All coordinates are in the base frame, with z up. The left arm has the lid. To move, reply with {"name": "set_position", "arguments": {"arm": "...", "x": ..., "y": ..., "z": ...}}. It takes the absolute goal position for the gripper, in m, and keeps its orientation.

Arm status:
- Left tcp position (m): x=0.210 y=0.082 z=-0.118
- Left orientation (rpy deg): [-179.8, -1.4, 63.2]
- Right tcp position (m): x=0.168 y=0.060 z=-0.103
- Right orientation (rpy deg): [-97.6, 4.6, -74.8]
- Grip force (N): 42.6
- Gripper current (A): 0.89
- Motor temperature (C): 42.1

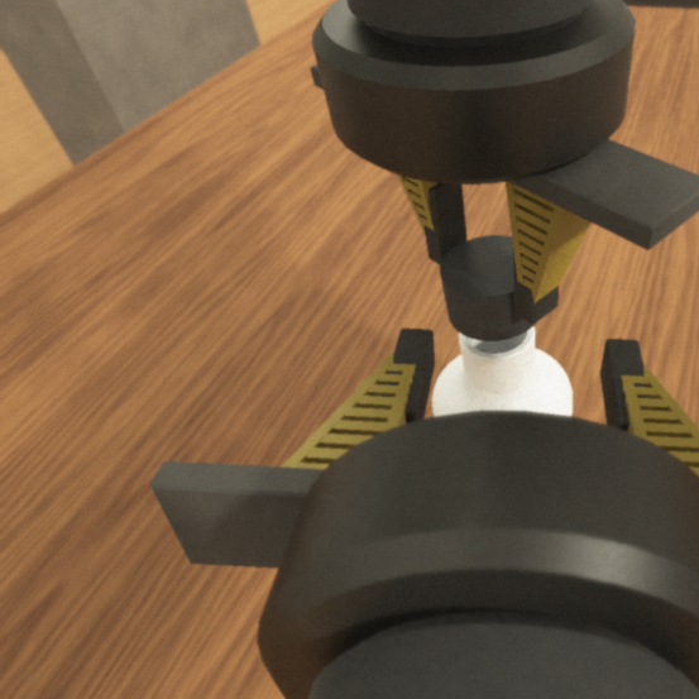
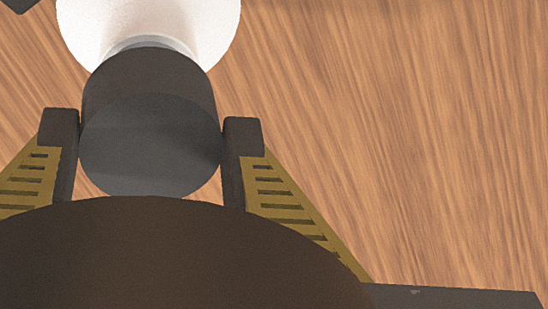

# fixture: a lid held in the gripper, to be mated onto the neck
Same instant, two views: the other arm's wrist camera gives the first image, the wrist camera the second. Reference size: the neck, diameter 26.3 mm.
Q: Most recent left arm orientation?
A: [-179.8, -1.4, 63.2]
